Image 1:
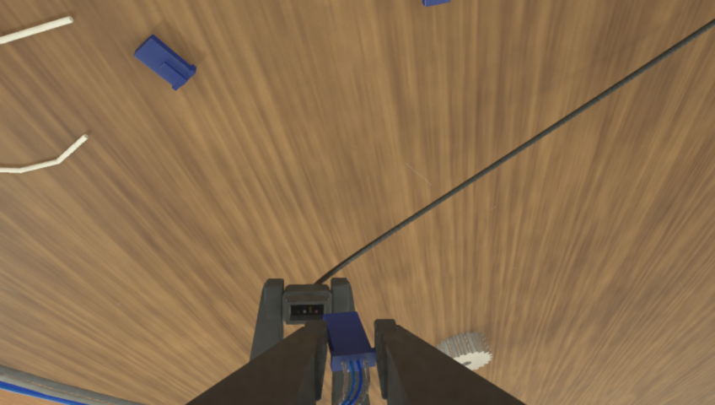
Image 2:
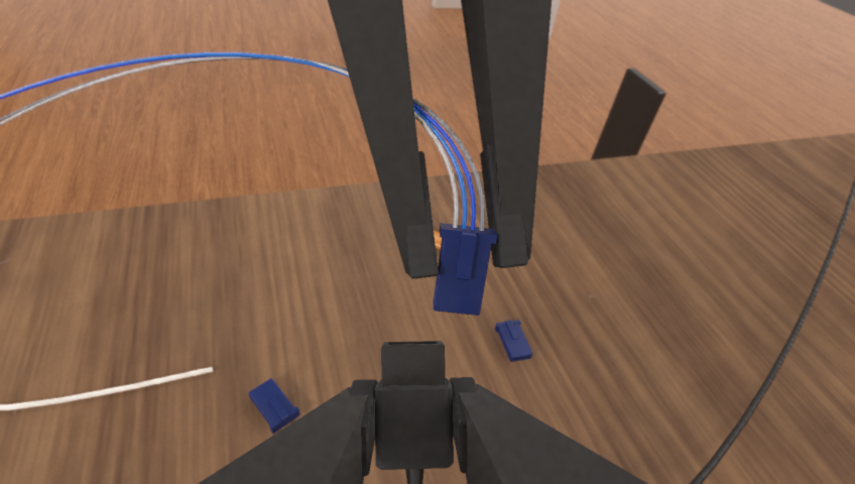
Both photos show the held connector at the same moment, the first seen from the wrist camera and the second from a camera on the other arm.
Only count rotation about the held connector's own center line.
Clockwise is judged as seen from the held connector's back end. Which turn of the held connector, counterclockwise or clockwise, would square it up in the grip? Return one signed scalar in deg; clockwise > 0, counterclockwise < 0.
-5
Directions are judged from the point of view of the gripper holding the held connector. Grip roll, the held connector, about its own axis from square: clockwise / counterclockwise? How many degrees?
Clockwise, 5°
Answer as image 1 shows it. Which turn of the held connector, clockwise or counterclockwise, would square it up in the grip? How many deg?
Counterclockwise, 5°
